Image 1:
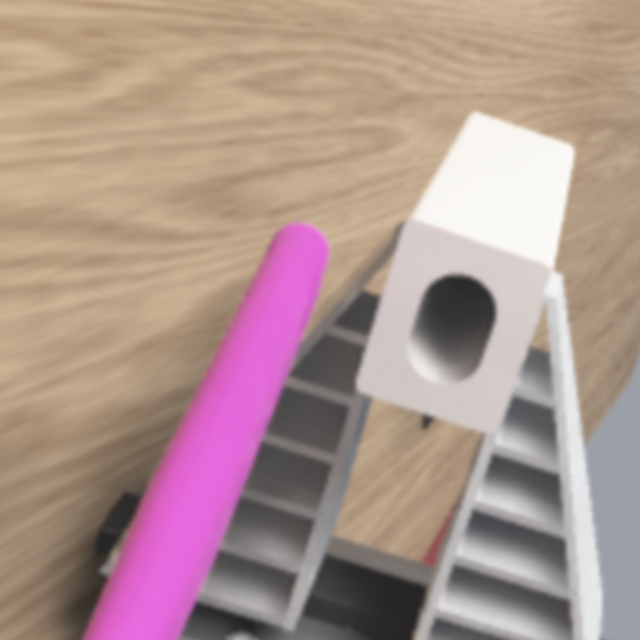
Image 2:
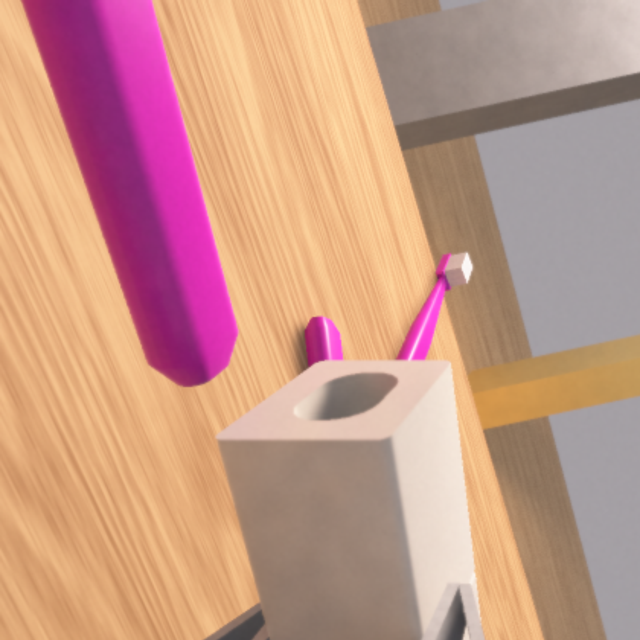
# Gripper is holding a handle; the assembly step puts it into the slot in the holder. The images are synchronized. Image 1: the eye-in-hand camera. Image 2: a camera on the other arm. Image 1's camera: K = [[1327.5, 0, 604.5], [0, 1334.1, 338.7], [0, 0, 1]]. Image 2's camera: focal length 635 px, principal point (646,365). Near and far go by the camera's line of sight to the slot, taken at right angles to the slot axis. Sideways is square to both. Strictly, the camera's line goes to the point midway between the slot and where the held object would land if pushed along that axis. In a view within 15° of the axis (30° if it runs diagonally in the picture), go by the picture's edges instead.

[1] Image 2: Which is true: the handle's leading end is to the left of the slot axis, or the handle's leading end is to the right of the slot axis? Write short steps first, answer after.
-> Leading end at (203,372), slot at (348,394)
Gap along the axis ≈ 1.5 mm
Pushed straight in, it lands at (205,382)
Its miss has a component of 137.2 px to the left
Scale that way ≈ 8.88 px/mm
Offset = 137.2 / 8.88 = 15.5 mm
Answer: Left
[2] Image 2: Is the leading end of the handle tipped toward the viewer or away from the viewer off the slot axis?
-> Away
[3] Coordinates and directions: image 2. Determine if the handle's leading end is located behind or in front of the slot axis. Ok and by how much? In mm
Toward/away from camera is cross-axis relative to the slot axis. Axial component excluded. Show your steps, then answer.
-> Image 2: leading end at (203,372), slot at (348,394)
Image 1: leading end at (301,254), slot at (452,329)
Let g be the gap along the axis, d the offset away from image 2's camera, and s the offset to the right in image 2
s ≈ -15.4 mm
In image 2 it looks 6.0 mm out along the axis: 0.93 g + 0.36 d + 0.03 s = 6.0
In image 1 it looks -2.4 mm out along the axis: 0.37 g - 0.77 d - 0.52 s = -2.4
Solving: g = 1.4 mm, d = 14.2 mm
Answer: 14.2 mm behind
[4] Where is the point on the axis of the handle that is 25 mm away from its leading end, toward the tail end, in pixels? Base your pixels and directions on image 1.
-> (256,355)
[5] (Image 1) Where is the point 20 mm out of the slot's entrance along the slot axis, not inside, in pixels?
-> (430,390)
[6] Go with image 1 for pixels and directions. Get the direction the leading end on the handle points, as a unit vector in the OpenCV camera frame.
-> [0.00, -0.49, 0.87]
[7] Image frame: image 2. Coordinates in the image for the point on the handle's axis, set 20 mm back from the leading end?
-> (158,223)
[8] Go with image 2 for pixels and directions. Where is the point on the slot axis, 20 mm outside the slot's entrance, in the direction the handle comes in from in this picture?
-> (320,236)
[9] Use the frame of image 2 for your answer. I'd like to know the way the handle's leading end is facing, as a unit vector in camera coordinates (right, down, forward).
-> [-0.07, 0.87, 0.48]
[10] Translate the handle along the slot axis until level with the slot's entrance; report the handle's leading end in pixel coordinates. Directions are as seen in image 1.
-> (304,250)
